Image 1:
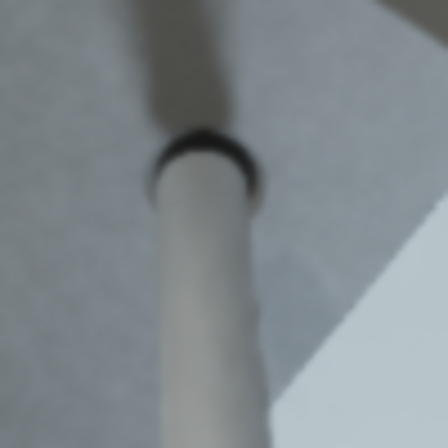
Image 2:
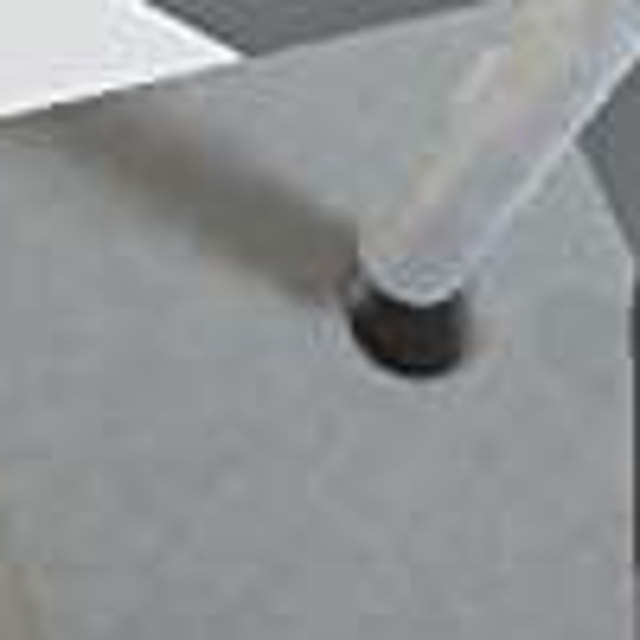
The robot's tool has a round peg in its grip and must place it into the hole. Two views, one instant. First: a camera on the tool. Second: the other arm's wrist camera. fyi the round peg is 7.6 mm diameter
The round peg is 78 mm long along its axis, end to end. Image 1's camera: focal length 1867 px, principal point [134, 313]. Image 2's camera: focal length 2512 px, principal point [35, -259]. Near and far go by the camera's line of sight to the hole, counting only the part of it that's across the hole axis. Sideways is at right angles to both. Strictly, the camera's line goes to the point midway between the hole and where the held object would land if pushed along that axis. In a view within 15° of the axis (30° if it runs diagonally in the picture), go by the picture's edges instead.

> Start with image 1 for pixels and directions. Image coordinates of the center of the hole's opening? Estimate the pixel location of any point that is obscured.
[204, 182]
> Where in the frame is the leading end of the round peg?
[201, 187]
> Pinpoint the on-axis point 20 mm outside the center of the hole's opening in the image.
[180, 292]
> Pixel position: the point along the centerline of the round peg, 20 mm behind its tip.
[209, 314]
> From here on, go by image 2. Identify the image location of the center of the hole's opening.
[412, 312]
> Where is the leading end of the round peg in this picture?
[406, 258]
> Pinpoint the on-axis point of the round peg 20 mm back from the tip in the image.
[514, 113]
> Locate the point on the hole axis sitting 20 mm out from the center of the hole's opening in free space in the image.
[485, 191]
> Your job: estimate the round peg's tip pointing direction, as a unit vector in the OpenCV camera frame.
[-0.23, 0.62, 0.75]
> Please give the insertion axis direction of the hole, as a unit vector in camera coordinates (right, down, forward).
[-0.12, 0.58, 0.81]
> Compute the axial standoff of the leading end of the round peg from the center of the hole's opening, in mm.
6 mm
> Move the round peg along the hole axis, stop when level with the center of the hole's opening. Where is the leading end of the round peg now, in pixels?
[388, 290]
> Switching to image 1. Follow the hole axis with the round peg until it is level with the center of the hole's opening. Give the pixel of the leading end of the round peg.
[207, 159]
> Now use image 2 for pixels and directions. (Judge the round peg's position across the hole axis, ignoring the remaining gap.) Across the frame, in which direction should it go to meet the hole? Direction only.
right
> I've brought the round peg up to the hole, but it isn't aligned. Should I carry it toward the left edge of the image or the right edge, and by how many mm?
The right edge, 2 mm
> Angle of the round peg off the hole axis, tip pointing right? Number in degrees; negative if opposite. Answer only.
-4
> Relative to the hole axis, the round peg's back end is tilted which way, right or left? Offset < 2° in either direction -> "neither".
Right
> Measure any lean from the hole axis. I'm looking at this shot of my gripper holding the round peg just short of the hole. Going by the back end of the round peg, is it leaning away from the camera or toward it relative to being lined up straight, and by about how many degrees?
Away from the camera, 7°
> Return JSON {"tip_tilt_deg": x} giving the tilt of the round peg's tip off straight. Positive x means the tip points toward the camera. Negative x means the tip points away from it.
{"tip_tilt_deg": 7}
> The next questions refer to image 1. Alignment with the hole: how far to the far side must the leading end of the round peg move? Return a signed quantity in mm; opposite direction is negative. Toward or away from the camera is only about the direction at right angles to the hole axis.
2
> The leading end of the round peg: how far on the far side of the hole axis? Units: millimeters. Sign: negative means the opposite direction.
-2
